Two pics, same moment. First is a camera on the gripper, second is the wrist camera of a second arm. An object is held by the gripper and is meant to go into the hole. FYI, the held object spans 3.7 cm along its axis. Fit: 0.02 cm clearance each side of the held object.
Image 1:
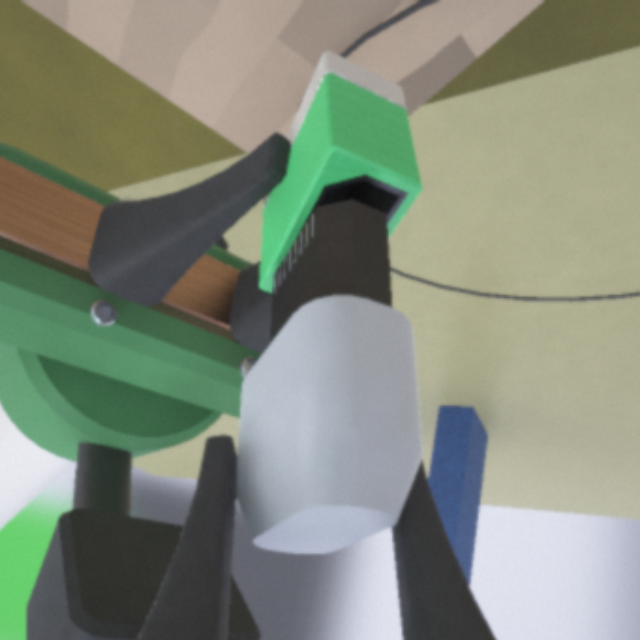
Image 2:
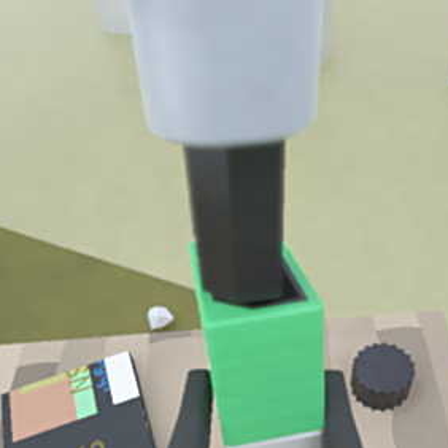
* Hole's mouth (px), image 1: (334, 243)
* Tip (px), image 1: (321, 251)
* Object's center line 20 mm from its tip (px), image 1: (320, 386)
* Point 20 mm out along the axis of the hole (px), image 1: (340, 359)
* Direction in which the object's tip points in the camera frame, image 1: [0.03, -0.91, 0.42]
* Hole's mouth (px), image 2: (246, 268)
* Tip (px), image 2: (231, 256)
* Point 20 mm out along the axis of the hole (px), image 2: (226, 71)
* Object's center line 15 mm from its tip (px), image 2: (222, 115)
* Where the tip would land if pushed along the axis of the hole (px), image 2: (233, 272)
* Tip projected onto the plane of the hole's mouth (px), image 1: (320, 242)
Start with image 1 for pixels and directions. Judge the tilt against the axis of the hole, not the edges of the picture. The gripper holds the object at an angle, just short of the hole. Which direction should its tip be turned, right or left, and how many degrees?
Left, 2.1 degrees
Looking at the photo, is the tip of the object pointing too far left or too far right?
It's pointing too far right.
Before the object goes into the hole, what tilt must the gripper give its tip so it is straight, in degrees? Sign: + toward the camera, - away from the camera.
-8.1°
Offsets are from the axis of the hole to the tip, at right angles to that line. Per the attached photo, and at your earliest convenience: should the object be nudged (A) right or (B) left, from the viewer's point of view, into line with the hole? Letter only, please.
A
